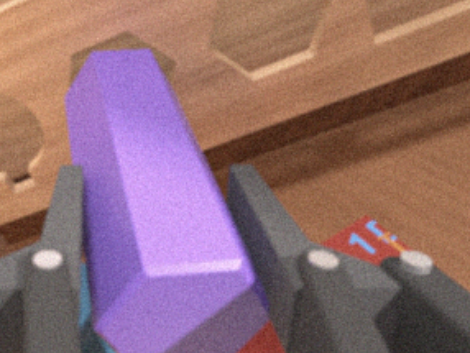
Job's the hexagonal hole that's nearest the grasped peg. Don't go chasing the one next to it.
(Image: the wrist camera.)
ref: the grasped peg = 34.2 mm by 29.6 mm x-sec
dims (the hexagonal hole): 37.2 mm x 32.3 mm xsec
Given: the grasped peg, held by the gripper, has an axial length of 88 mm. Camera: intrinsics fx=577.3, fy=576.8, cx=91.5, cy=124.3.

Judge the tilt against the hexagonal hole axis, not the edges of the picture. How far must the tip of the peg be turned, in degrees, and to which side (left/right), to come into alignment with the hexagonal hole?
6 degrees, right
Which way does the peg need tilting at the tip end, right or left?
Right
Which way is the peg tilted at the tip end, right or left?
Left
